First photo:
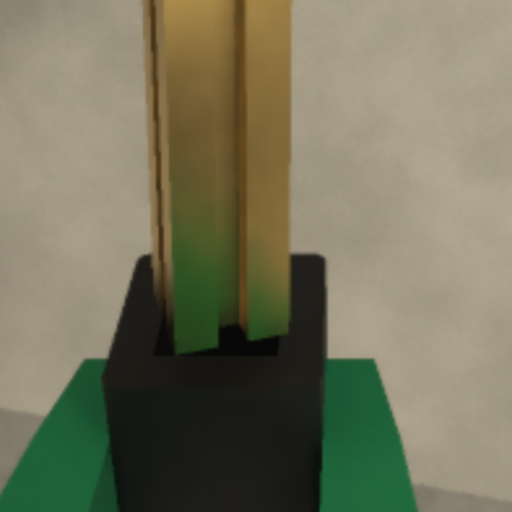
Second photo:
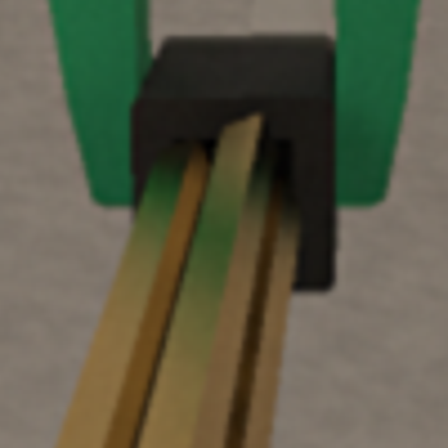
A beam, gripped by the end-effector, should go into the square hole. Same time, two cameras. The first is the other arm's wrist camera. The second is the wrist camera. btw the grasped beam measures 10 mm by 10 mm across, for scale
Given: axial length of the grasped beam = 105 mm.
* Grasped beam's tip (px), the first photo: (219, 311)
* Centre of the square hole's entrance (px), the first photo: (222, 314)
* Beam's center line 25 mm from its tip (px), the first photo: (215, 51)
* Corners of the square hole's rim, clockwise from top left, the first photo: (172, 277), (285, 277), (277, 355), (152, 355)
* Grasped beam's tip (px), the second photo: (230, 180)
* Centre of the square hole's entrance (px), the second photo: (233, 196)
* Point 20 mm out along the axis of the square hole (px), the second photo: (219, 266)
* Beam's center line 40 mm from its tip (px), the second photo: (181, 387)
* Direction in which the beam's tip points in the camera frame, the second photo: [0.02, -0.27, 0.96]
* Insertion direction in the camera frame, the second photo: [-0.01, -0.18, 0.98]
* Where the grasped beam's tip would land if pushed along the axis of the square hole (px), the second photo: (232, 174)
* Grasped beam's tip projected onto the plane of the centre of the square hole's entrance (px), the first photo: (220, 330)

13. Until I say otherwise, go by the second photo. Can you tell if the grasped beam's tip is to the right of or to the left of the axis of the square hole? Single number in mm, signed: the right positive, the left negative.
-1

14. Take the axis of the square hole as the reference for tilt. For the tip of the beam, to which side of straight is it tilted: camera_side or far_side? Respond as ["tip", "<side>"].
["tip", "camera_side"]

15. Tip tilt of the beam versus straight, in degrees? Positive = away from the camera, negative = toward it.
-5.6°

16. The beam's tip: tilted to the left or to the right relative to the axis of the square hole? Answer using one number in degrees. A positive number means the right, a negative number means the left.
0.4

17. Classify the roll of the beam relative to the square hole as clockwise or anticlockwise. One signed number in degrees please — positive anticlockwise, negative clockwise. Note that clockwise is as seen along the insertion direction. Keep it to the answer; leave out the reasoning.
20.2

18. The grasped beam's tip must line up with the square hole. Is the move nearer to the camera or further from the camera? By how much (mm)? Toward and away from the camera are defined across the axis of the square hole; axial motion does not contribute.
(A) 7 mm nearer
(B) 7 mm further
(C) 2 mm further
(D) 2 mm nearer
C

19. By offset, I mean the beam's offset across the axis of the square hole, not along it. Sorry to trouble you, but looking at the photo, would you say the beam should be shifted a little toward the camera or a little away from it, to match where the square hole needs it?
away
